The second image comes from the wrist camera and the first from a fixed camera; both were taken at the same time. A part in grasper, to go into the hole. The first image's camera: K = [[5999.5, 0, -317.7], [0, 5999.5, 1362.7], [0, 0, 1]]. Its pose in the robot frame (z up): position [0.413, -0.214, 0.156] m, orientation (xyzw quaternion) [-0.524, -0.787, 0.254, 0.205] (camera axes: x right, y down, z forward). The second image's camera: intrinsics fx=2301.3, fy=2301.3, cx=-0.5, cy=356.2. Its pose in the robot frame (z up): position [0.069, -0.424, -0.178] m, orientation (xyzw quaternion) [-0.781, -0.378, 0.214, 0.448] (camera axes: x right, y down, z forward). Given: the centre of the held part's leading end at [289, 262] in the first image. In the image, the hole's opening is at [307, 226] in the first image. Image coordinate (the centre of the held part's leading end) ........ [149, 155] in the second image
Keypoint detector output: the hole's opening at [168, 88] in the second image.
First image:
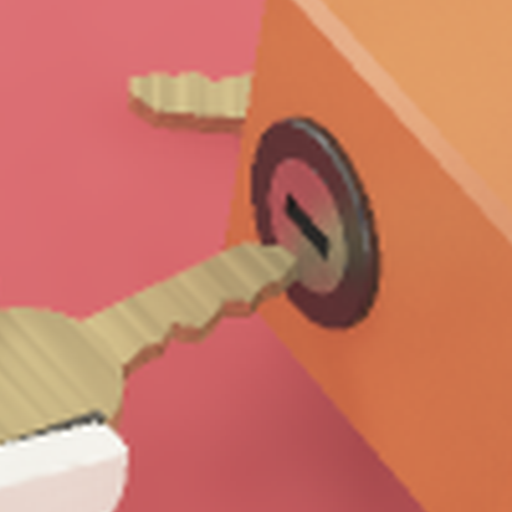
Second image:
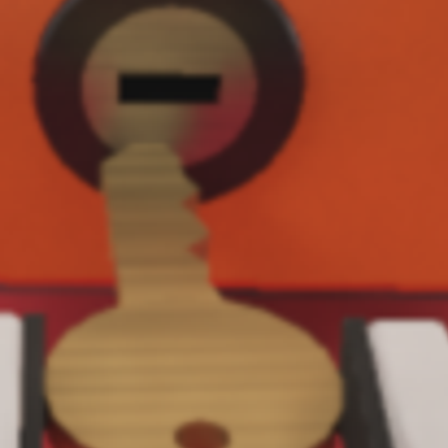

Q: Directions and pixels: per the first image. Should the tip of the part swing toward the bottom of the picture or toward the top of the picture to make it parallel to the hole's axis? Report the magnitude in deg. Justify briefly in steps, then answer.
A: Tip at [289, 262]
30 mm back along its center line: [49, 379]
If it were straight, that would be at [41, 346]
The difference has a component of 34.1 px toward the bottom of the picture
At about 9.89 px/mm, that's 34.1 / 9.89 = 3.4 mm
Its rear end leans asin(3.4 / 30) = 7° that way, so its tip points toward the top of the picture
Final answer: 7 deg down

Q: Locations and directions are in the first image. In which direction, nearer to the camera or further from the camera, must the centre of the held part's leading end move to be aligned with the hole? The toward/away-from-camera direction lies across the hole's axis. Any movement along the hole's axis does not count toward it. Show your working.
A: The first image: tip at [289, 262], hole at [307, 226]
The second image: tip at [149, 155], hole at [168, 88]
Let g be the gap along the axis, d the offset away from the first image's camera, and s the offset downward in the first image
s ≈ 2.9 mm
In the first image it looks 2.9 mm out along the axis: 0.88 g + 0.48 d = 2.9
In the second image it looks -2.1 mm across the axis (right is positive): -0.76 d + 0.65 s = -2.1
Solving: g = 0.4 mm, d = 5.2 mm
Final answer: nearer

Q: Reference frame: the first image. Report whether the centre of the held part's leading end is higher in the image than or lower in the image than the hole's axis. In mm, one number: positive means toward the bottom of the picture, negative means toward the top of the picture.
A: 2.9

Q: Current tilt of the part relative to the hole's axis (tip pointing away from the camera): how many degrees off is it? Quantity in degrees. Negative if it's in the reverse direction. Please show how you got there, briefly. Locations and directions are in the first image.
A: If it were straight, the part would be seen about 62° from end-on
It's seen about 64° from end-on
Its rear end leans 64 - 62 = 2° further from the camera, so its tip points nearer to the camera
Final answer: -2

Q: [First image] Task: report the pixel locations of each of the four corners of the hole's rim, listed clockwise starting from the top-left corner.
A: [287, 191], [331, 241], [327, 262], [284, 212]

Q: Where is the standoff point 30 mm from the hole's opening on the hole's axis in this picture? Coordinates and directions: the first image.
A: [57, 310]

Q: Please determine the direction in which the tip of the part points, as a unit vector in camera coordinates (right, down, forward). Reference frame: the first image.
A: [0.85, -0.45, 0.28]

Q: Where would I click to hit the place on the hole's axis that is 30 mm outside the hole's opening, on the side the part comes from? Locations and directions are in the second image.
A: [185, 261]

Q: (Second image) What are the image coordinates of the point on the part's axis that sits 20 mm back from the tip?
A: [172, 293]

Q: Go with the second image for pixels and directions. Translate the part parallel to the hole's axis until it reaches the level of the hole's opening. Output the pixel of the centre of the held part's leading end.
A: [149, 154]

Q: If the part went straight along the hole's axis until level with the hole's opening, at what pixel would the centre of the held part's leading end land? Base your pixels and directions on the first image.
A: [292, 261]
